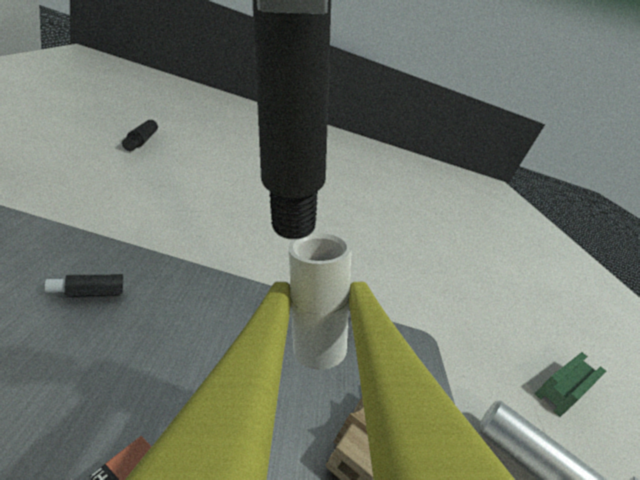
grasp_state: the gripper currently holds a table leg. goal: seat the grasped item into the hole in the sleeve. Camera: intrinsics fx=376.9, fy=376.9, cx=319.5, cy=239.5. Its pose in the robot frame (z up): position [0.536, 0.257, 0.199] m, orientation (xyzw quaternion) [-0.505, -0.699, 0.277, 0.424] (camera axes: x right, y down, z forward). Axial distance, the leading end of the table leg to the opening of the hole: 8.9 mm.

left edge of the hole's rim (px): (296, 246)

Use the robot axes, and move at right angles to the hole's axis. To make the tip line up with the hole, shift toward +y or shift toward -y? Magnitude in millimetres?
+y, 9 mm
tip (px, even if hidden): (293, 224)

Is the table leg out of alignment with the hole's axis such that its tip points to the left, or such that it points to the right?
left

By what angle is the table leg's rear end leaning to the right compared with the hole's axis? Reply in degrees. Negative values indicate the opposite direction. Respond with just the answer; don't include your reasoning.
2
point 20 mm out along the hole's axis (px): (320, 195)

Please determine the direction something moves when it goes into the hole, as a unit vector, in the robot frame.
[-0.02, 0.31, -0.95]
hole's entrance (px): (320, 246)

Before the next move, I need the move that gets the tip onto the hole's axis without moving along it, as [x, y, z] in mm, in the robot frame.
[-1.4, 8.6, 2.9]

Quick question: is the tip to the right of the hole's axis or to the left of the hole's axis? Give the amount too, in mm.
left, 9 mm

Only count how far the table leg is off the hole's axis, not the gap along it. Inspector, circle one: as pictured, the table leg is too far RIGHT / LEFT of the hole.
Left
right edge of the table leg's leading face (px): (314, 224)
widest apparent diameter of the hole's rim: 46 px
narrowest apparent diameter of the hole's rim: 24 px
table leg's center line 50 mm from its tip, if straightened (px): (287, 69)

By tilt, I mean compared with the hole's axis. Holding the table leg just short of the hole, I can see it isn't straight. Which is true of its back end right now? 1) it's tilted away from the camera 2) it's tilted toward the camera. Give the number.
2

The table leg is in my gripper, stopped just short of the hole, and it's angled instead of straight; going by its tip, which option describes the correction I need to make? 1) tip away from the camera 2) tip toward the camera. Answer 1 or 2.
2
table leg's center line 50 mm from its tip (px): (292, 84)
